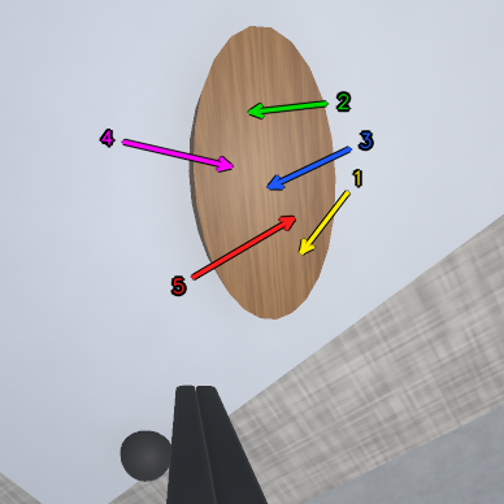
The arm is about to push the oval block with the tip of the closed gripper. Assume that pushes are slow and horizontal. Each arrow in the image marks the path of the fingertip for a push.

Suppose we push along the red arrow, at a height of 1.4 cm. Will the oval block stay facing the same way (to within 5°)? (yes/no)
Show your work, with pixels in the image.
The push goes from (193, 277) to (292, 218).
In the image, it goes mostly right.
The center of mass is at (256, 191).
The push's line passes below the center of mass.
Pushing right, below the center of mass, turns it counterclockwise.
Answer: no
